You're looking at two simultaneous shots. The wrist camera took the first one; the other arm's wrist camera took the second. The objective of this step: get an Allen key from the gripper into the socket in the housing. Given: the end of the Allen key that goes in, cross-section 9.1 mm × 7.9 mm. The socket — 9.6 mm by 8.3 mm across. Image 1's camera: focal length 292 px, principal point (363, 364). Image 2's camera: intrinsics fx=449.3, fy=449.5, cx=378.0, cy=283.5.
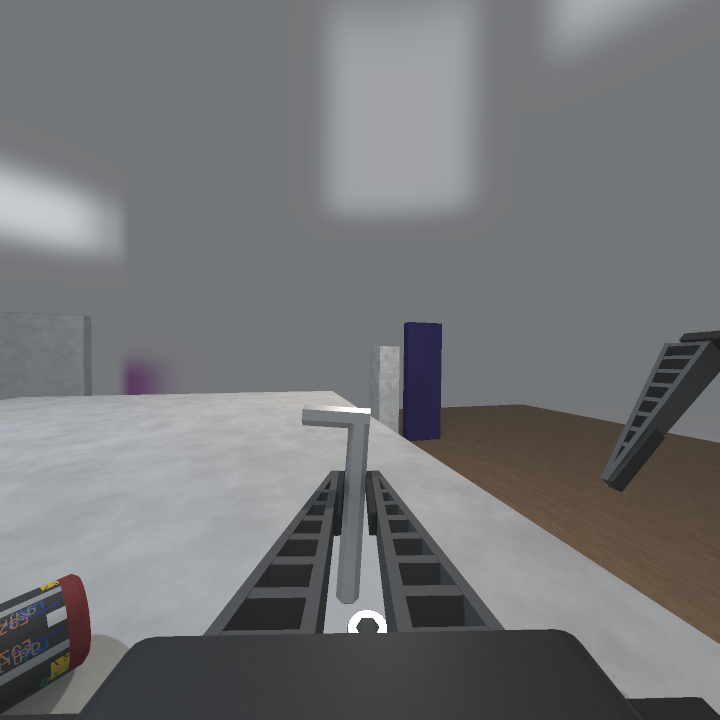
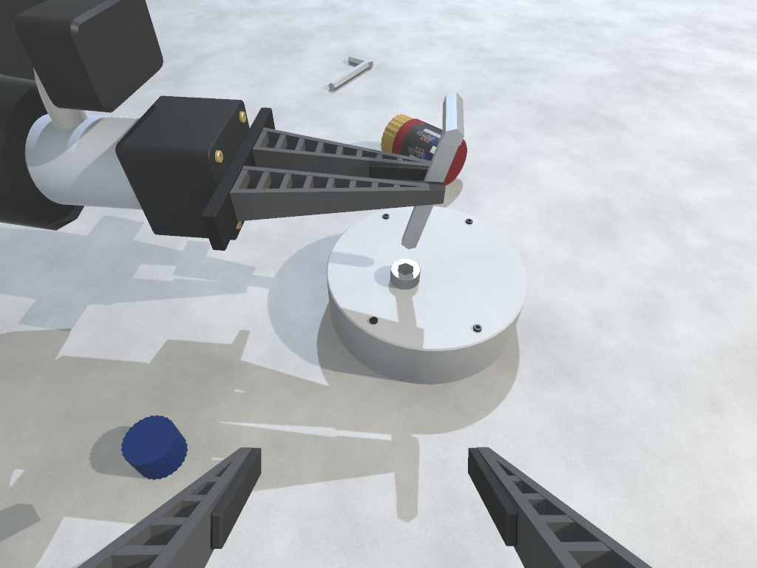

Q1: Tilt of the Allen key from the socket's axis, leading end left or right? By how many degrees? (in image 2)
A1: 12° left
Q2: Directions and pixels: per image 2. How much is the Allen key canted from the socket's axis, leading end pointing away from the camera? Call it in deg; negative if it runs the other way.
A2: 4
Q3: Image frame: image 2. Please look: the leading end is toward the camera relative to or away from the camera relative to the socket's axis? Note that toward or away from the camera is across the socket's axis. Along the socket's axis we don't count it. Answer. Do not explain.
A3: away
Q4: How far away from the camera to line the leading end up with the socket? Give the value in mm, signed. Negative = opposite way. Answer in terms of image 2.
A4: -8
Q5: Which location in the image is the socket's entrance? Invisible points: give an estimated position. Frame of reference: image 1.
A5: (367, 627)
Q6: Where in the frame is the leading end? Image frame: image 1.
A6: (347, 598)
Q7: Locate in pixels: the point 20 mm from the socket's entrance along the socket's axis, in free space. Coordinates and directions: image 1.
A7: (368, 577)
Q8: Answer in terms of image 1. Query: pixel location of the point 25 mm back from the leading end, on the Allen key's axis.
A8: (351, 529)
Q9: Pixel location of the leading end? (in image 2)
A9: (408, 243)
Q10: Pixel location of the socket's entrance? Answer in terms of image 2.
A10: (405, 268)
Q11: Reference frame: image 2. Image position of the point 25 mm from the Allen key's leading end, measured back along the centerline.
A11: (422, 210)
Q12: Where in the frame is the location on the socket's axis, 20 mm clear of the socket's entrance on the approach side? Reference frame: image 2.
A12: (407, 241)
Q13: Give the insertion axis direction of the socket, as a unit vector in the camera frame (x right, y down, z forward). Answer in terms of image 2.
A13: [-0.01, 0.67, 0.74]
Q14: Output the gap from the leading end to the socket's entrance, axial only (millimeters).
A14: 11
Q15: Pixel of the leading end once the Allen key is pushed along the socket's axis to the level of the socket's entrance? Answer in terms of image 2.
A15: (407, 258)
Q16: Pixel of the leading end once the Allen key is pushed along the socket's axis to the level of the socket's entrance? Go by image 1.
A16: (347, 626)
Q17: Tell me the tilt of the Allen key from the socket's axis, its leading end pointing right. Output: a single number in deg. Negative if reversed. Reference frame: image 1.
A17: -3
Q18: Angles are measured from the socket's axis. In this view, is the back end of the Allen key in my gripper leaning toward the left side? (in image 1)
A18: No
